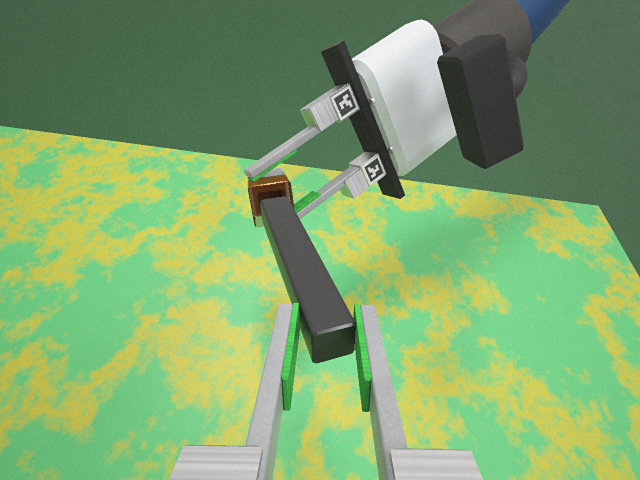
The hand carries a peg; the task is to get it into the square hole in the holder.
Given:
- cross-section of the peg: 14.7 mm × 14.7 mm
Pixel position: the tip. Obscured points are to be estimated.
(275, 210)

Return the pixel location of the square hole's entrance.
(272, 204)

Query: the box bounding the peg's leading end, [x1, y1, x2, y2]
[261, 196, 288, 223]

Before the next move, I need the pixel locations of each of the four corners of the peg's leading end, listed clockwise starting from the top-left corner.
(261, 200), (286, 196), (288, 218), (263, 223)

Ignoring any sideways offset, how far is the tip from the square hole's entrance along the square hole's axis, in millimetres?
Can't tell exactly when looking along the axis: about 11 to 32 mm. A side view would settle it.

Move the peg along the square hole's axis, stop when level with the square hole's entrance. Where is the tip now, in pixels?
(272, 201)

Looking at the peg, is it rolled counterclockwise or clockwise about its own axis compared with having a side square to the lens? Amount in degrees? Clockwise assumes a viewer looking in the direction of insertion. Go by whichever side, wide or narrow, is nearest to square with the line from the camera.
Clockwise, 16°

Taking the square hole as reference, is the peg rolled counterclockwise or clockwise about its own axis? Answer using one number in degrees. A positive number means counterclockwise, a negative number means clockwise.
-2

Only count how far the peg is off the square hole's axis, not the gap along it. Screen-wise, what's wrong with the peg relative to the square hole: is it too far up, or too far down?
It's too far up on the screen.

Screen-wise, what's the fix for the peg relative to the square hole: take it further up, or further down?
Take it further down on the screen.

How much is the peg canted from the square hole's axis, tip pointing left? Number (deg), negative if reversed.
7

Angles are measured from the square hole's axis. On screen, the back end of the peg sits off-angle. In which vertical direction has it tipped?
Down
